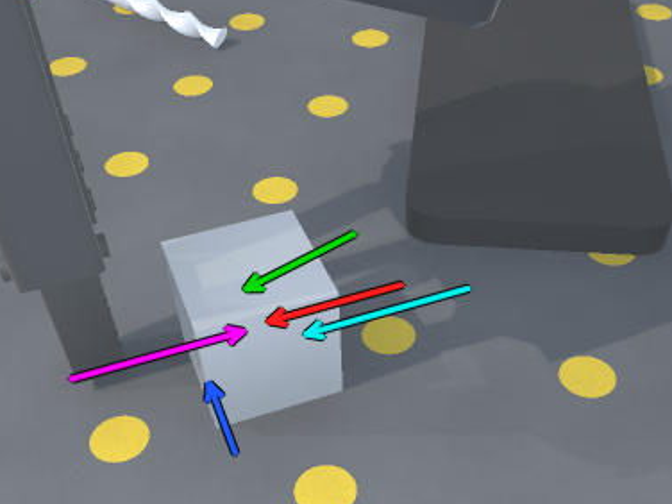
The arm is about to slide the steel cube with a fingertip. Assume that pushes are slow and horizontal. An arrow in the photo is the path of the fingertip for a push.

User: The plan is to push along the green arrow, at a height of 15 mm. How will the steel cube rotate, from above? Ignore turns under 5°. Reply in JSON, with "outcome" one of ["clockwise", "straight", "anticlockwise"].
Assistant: {"outcome": "anticlockwise"}
